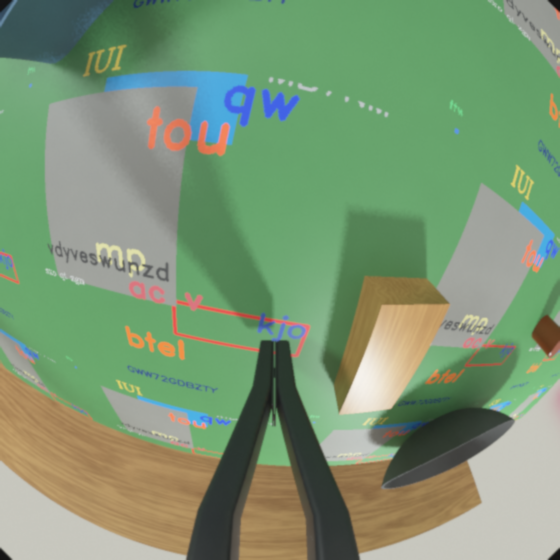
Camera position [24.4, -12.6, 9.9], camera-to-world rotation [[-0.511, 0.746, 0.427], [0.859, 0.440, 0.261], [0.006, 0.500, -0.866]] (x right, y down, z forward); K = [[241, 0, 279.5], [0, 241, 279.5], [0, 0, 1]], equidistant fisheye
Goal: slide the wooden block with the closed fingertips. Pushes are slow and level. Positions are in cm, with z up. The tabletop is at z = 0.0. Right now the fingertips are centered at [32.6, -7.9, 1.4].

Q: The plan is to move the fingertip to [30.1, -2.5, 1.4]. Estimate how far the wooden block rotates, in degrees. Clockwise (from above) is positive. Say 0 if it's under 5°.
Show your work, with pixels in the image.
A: The push goes from [274, 354] to [379, 356].
In the image, it goes mostly right.
The center of mass is at [382, 355].
The push's line passes through the center of mass.
Pushing right, through the center of mass, slides it with almost no turn.
Answer: 0
